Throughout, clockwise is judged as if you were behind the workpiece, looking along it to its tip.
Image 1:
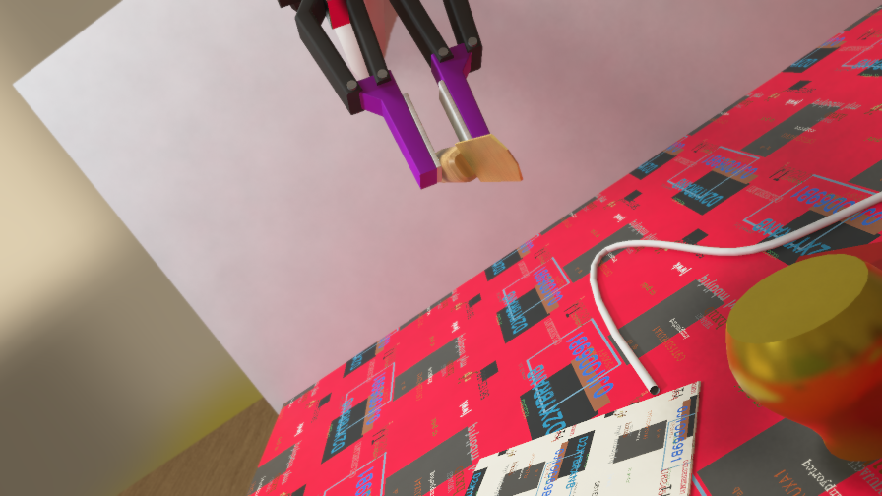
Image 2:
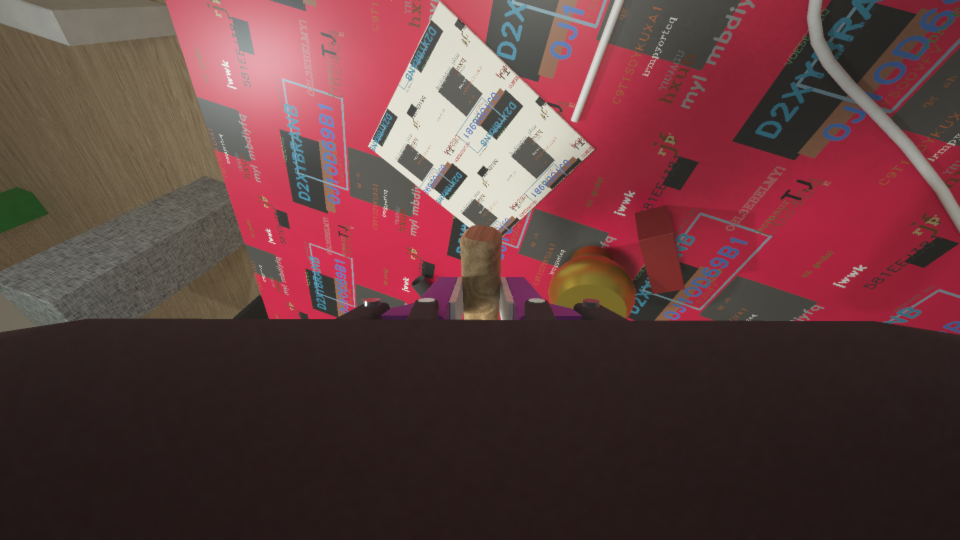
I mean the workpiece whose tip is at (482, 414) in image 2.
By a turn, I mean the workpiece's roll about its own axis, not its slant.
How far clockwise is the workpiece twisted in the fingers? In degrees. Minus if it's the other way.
15
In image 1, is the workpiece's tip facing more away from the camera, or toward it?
toward
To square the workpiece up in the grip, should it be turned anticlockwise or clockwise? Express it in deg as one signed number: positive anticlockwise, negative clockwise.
15
